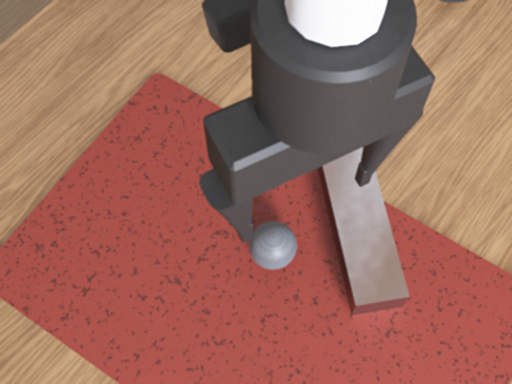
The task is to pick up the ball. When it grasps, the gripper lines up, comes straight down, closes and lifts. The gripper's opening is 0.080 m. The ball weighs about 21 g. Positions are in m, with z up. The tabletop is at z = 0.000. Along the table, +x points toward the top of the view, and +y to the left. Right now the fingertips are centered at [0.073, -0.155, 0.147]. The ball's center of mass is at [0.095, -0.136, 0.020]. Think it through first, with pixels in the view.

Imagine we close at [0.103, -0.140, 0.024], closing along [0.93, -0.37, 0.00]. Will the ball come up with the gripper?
Open fingertips: [259, 276] and [293, 194]
Their height above the table: 0.024 m
Way in: clear.
The fingers overlap it by 0.017 m from their tips.
Width at the pads: 0.039 m
Once gripped, the pads press on it about 10° from head-on.
Weight: about 21 g
Center of mass: [272, 245], 0.001 m horizontally from the middle of where it's gripped
The pads can hold that.
Answer: Yes
